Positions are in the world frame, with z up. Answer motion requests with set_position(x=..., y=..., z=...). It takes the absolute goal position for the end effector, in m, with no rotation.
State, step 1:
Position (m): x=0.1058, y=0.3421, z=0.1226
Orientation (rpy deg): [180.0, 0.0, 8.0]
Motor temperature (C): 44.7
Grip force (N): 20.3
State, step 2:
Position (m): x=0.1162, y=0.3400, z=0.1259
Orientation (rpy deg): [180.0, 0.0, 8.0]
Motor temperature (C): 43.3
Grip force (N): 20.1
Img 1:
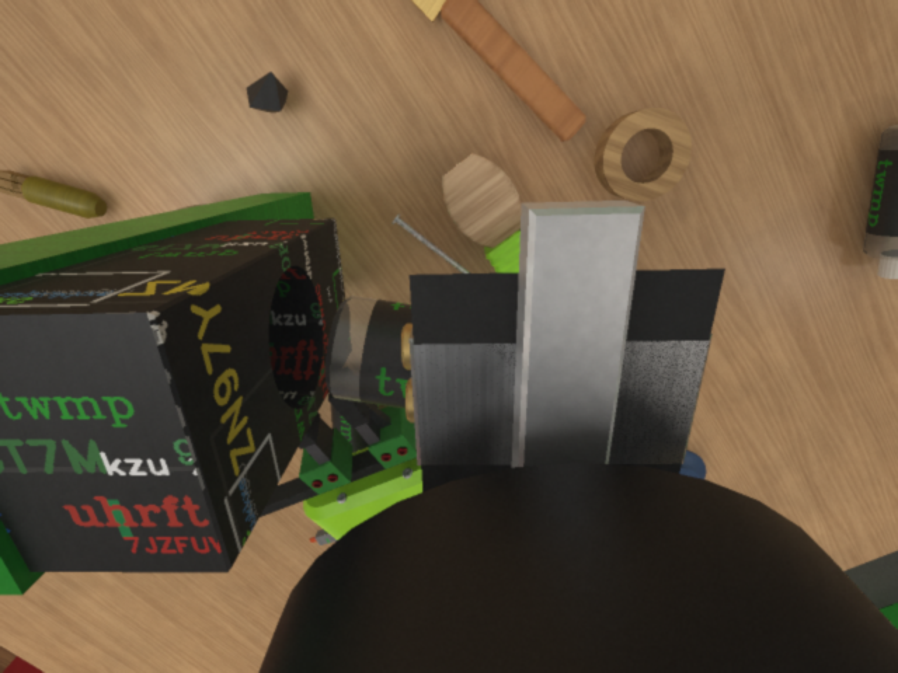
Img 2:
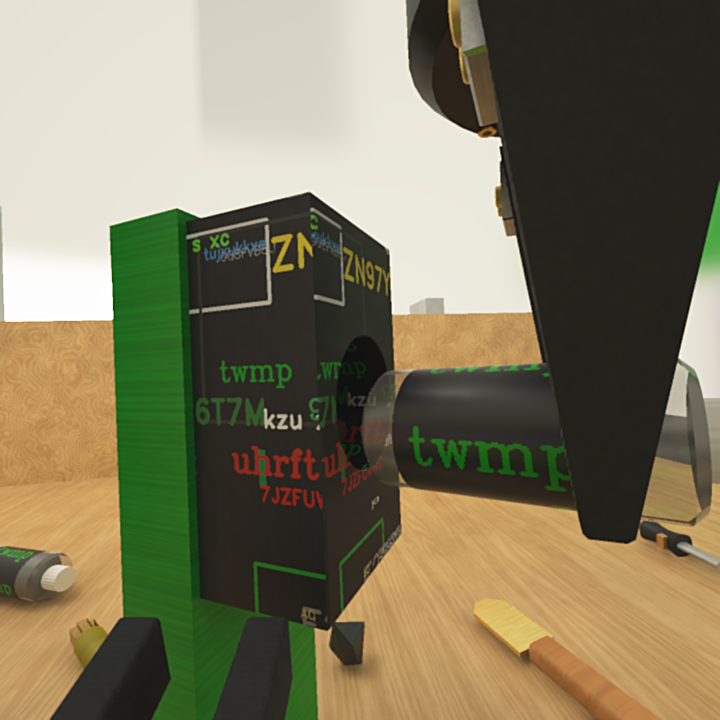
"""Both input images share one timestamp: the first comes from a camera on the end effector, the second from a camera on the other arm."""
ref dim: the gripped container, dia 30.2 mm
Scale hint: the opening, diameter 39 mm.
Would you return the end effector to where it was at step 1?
set_position(x=0.1058, y=0.3421, z=0.1226)
